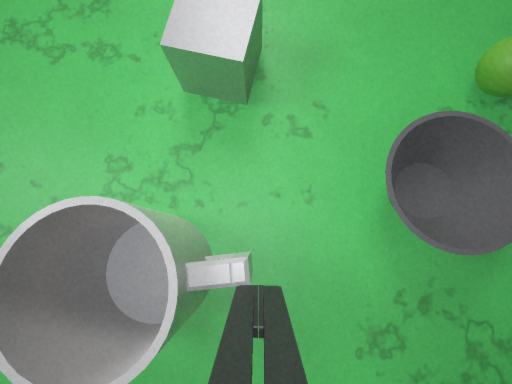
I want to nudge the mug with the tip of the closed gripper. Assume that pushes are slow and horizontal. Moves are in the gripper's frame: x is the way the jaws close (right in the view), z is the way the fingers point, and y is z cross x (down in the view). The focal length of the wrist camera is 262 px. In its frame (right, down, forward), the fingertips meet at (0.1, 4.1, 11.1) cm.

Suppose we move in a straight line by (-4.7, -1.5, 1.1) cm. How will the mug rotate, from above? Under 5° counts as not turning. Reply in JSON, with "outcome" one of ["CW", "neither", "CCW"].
{"outcome": "CCW"}

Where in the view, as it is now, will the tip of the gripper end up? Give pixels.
(152, 243)

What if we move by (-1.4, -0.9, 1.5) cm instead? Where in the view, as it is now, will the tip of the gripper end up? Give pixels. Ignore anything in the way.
(227, 250)

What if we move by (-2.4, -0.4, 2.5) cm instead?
(211, 245)
